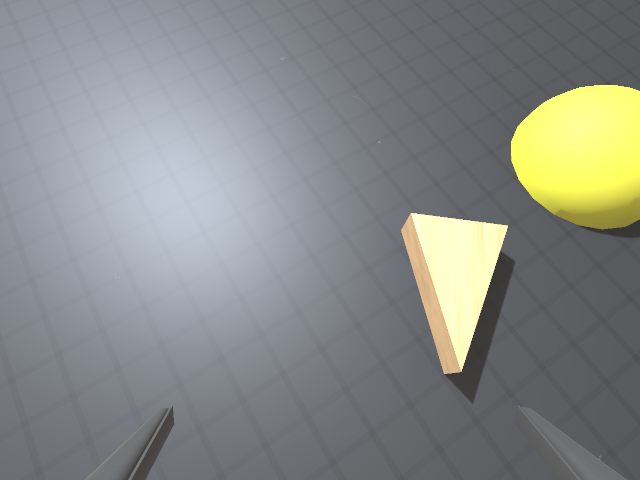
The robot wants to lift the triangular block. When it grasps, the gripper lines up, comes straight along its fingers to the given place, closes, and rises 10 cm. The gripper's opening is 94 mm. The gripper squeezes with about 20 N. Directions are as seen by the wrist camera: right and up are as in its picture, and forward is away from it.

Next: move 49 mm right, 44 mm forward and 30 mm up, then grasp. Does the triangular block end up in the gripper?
Yes.
